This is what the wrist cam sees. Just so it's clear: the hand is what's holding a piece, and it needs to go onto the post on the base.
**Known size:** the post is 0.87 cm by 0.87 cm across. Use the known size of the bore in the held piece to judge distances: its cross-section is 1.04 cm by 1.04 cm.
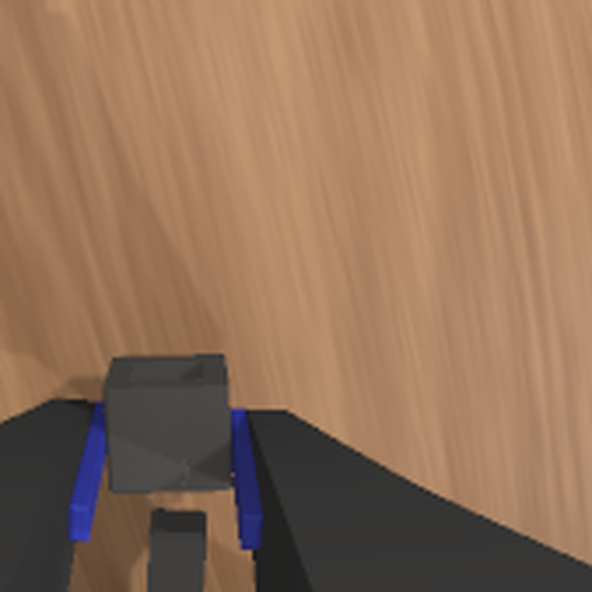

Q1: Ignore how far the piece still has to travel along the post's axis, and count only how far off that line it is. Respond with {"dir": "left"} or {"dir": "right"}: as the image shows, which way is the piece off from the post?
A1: {"dir": "left"}
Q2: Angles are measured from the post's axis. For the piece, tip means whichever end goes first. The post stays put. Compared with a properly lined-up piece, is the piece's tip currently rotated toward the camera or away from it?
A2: The tip is rotated 5.2° toward the camera.
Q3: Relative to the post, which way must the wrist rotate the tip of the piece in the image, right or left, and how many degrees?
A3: Left, 4.9 degrees
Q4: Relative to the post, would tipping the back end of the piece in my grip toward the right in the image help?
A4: Yes
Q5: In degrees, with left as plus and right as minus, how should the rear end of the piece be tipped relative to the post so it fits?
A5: -4.9°
